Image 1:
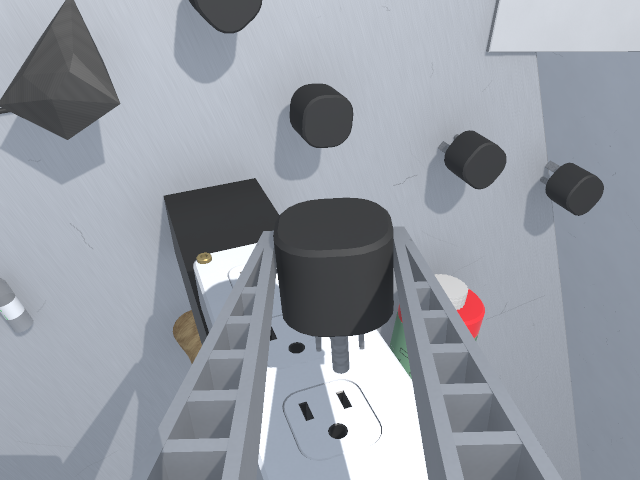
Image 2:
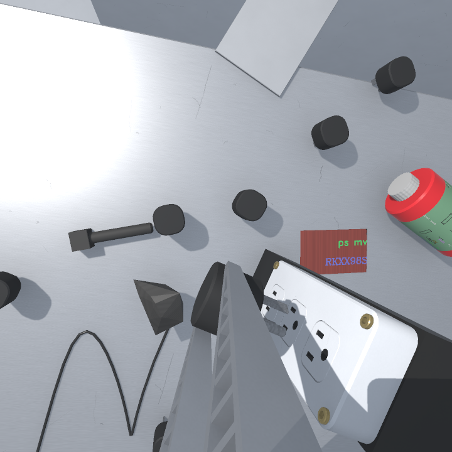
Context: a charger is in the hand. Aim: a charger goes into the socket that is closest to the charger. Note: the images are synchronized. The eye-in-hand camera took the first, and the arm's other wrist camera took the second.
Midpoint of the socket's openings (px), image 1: (331, 416)
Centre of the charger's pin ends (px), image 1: (340, 355)
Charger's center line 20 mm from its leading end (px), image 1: (337, 299)
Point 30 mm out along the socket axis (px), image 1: (327, 343)
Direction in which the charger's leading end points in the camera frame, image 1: [0.06, 0.87, 0.49]
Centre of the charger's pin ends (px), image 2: (283, 325)
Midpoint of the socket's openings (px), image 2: (319, 349)
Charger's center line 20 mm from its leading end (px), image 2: (247, 310)
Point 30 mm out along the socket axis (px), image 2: (267, 328)
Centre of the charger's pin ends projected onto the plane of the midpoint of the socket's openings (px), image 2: (321, 341)
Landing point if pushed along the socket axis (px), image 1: (342, 410)

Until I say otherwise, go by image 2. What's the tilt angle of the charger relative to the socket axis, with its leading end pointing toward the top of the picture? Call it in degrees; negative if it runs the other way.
0

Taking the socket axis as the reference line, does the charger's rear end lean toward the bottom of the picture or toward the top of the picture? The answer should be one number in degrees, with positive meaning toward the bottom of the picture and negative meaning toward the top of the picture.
0

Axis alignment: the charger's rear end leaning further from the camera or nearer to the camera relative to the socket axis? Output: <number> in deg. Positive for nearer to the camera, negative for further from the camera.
-3

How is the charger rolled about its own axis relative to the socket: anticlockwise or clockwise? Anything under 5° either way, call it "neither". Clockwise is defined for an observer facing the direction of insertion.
Clockwise

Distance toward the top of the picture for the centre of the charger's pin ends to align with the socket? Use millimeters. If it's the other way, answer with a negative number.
-4.4

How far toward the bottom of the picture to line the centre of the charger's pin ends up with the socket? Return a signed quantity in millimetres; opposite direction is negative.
4.4
